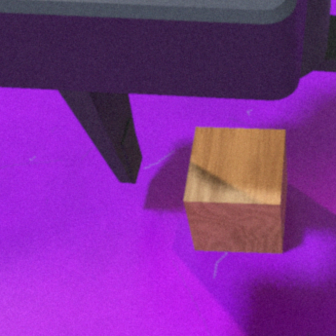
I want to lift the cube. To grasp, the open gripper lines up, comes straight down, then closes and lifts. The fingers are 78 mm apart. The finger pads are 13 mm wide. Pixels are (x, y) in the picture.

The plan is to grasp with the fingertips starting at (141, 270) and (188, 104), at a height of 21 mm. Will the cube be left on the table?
Yes.
